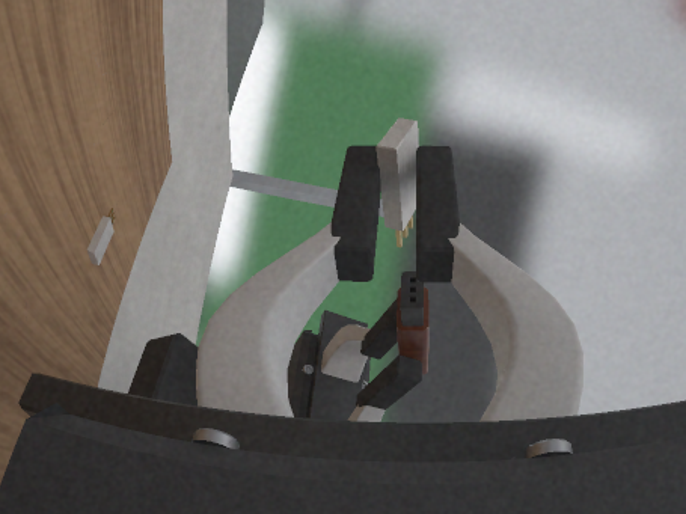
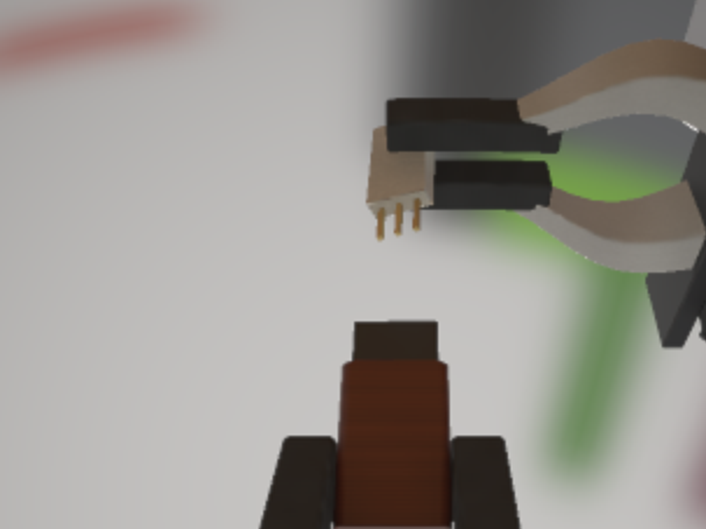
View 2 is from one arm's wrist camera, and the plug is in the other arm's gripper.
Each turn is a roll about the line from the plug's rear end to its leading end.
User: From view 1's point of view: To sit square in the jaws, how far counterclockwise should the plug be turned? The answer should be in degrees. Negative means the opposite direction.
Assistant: 21
